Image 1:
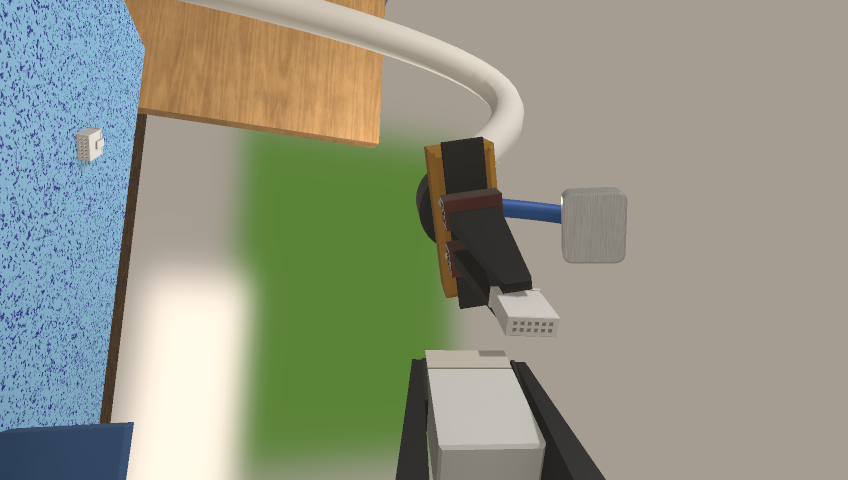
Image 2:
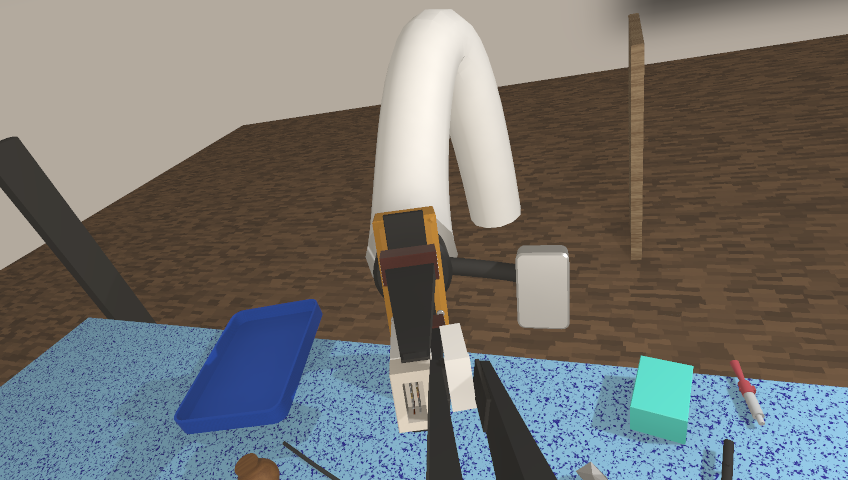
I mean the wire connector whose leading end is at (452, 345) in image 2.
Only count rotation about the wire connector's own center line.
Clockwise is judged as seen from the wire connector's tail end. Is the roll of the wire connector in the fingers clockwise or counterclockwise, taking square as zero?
Counterclockwise
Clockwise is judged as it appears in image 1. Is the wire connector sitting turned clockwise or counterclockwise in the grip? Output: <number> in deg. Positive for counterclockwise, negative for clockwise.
-12
